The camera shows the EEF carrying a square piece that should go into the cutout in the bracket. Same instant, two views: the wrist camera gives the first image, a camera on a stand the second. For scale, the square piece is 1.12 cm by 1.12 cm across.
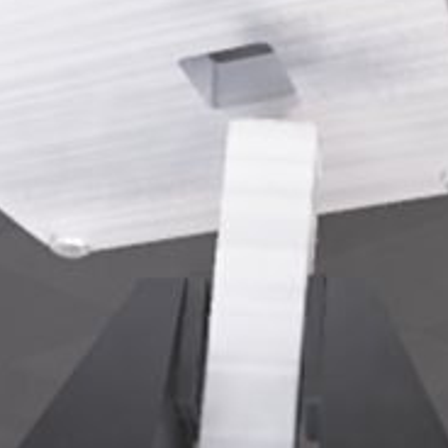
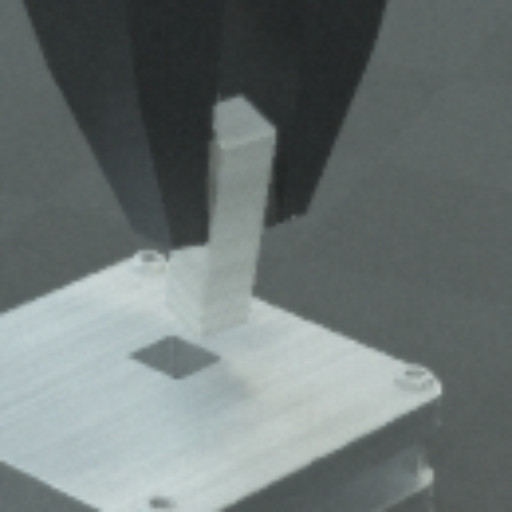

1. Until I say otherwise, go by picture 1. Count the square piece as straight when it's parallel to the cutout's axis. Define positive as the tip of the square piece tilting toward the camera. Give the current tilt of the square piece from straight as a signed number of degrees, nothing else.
14

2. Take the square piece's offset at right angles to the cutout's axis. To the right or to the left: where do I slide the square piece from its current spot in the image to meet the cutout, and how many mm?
To the left, 5 mm

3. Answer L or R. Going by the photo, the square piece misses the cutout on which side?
R

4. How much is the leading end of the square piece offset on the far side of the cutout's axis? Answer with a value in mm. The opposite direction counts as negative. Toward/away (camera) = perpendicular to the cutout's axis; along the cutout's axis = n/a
1

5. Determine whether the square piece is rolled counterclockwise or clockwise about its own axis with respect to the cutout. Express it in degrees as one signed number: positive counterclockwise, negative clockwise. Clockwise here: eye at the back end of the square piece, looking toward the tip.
-15

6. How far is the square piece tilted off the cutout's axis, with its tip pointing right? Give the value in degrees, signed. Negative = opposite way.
4
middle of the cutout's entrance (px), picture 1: [238, 77]
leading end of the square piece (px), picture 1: [277, 132]
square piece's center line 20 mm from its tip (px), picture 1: [264, 281]
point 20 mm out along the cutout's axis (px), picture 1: [236, 210]
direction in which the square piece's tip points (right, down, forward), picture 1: [0.06, -0.97, 0.22]
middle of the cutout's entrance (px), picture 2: [175, 357]
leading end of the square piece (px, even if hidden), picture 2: [205, 315]
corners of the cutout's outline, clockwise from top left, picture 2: [125, 355], [171, 334], [225, 358], [178, 380]
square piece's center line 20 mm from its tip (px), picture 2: [217, 230]
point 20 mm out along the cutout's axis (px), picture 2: [181, 257]
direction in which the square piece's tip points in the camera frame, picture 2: [-0.08, 0.83, 0.55]
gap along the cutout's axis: 8 mm
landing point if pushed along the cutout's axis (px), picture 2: [202, 354]
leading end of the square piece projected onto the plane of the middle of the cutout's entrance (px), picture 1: [277, 82]

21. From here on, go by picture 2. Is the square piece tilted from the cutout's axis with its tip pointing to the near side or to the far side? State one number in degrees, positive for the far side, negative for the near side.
15

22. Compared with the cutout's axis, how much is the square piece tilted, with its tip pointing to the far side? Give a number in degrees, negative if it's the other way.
15
